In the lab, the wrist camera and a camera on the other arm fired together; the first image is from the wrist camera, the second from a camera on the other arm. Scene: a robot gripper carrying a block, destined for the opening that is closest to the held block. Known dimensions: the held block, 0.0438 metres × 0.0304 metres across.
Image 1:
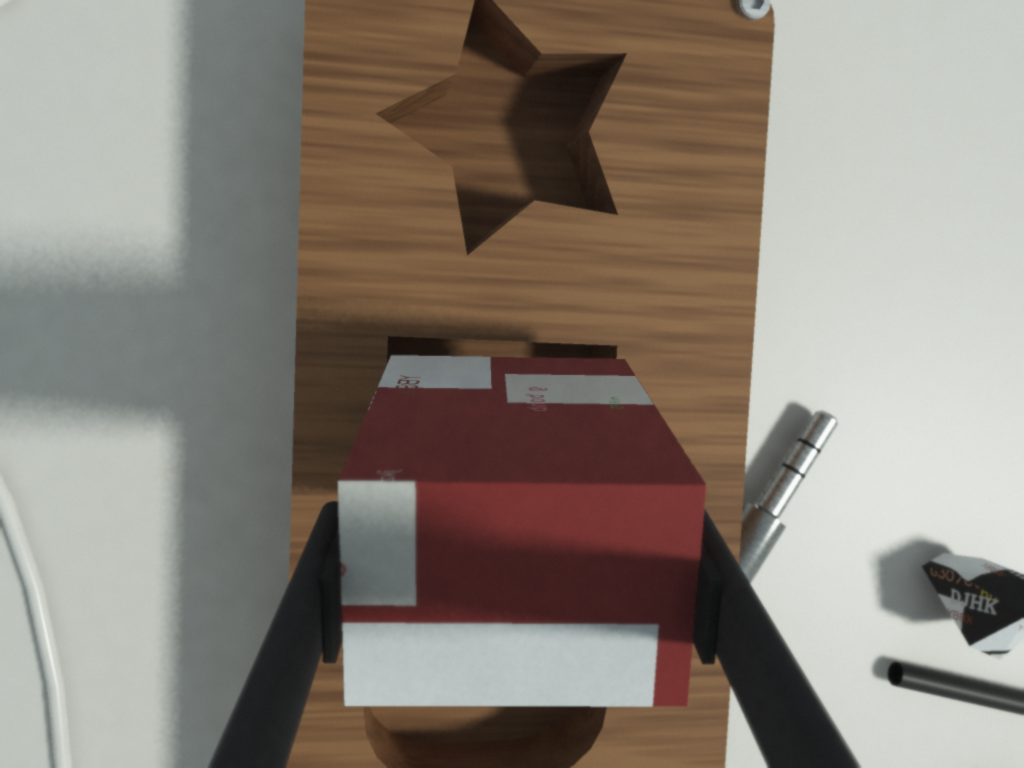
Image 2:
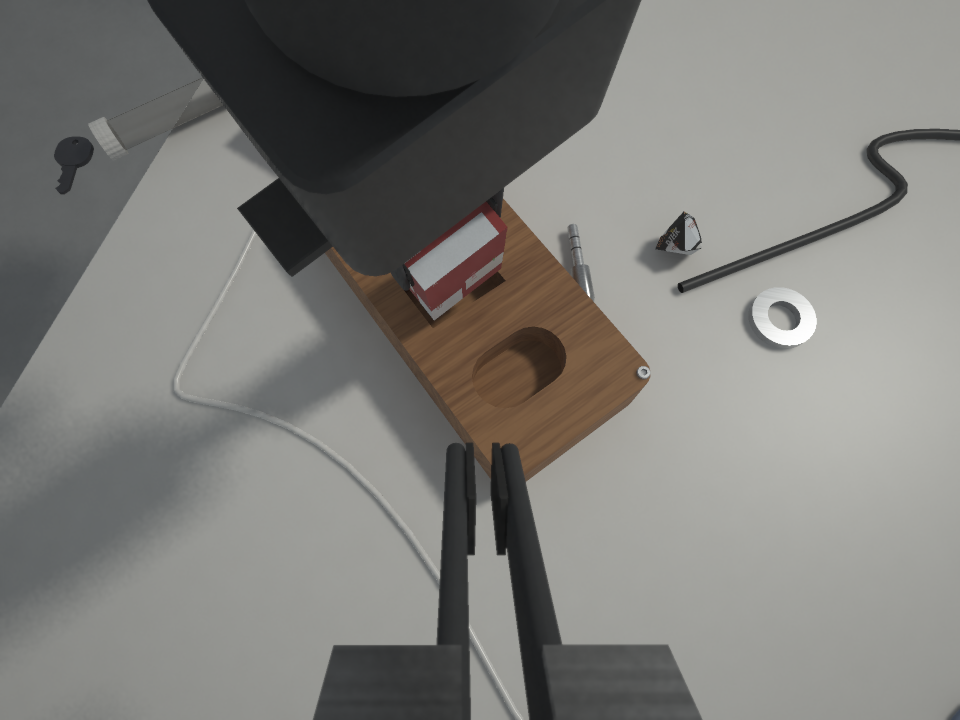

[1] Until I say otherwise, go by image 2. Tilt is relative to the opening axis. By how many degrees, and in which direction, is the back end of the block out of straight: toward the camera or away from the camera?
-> 13°, toward the camera
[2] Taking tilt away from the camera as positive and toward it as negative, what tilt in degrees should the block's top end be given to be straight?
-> +13°
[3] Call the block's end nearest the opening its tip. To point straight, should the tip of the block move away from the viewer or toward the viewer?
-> toward
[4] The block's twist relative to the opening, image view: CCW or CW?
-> CCW
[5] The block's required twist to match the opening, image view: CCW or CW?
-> CW
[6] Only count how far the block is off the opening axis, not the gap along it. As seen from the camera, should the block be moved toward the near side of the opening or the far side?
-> far
